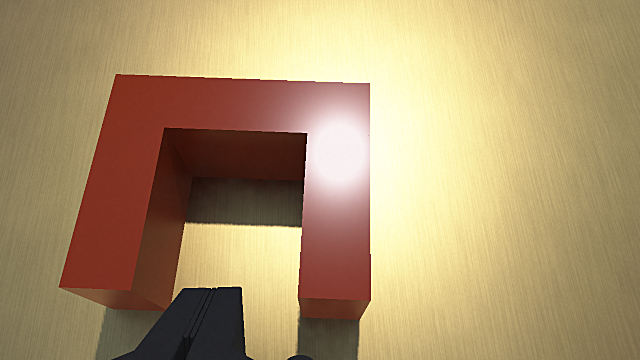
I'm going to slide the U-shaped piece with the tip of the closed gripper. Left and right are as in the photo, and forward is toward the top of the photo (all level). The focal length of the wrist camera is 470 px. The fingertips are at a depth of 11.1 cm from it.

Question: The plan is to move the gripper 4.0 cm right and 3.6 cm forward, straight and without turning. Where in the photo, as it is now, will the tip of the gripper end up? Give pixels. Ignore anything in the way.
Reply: (376, 191)

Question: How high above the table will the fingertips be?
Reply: 2.5 cm

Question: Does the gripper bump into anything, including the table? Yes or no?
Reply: Yes

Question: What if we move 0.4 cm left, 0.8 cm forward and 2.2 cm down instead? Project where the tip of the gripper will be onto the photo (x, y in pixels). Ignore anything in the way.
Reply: (221, 310)

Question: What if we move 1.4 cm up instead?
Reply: (202, 325)

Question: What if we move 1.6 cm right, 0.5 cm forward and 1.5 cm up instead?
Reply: (279, 301)

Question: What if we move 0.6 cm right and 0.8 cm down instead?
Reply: (246, 336)
